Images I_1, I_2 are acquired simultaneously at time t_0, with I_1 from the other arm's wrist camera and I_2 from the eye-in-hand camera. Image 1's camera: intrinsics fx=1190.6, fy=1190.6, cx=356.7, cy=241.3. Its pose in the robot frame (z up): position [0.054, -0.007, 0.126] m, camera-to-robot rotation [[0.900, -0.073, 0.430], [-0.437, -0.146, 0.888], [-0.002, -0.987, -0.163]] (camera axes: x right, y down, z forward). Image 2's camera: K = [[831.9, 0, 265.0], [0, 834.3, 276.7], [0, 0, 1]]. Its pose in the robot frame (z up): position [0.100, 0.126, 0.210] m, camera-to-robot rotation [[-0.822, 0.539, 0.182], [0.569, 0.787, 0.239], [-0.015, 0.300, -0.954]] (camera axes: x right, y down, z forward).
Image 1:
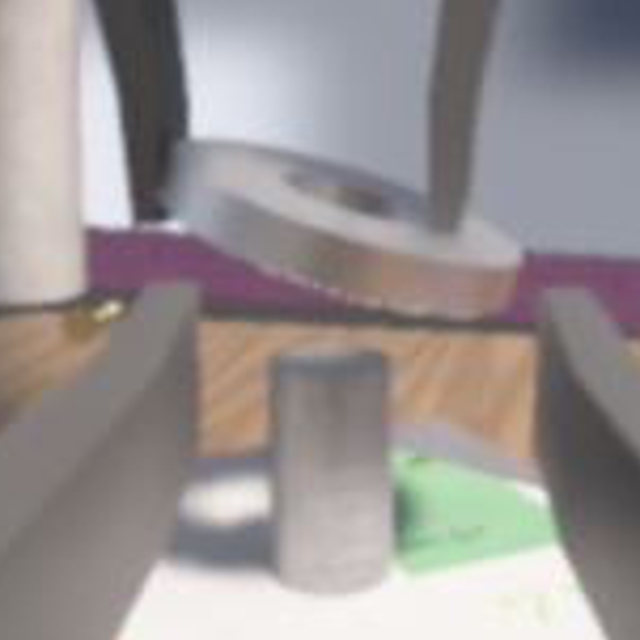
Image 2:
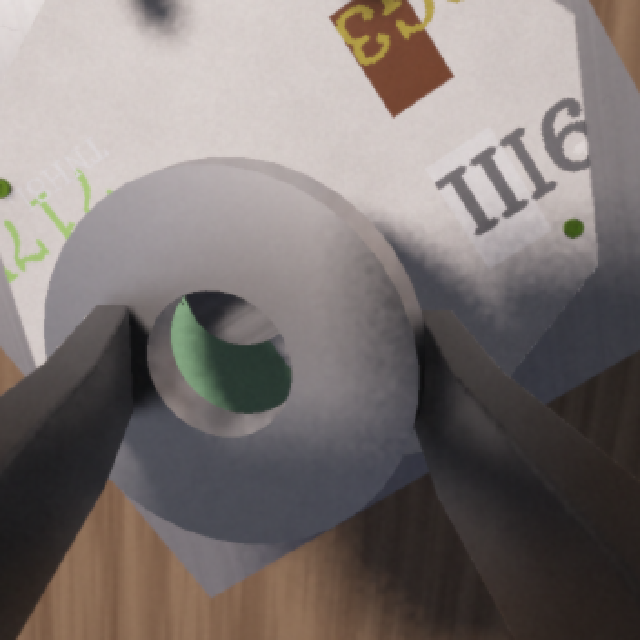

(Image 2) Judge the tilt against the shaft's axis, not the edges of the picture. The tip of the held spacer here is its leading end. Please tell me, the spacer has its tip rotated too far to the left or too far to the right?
Too far to the right.
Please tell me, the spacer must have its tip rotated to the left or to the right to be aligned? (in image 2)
To the left.
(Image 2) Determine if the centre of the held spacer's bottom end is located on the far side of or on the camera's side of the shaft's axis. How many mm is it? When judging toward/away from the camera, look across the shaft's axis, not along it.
far side, 2.9 mm
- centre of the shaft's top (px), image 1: x=329, y=360
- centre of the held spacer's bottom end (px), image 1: x=334, y=244
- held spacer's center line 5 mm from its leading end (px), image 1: x=343, y=215
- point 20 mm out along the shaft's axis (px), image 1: x=329, y=234
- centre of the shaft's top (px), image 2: x=244, y=289
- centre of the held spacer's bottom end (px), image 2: x=237, y=345
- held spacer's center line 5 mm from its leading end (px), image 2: x=225, y=357
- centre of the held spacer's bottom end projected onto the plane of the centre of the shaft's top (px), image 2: x=242, y=305
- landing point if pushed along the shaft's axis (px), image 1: x=334, y=355
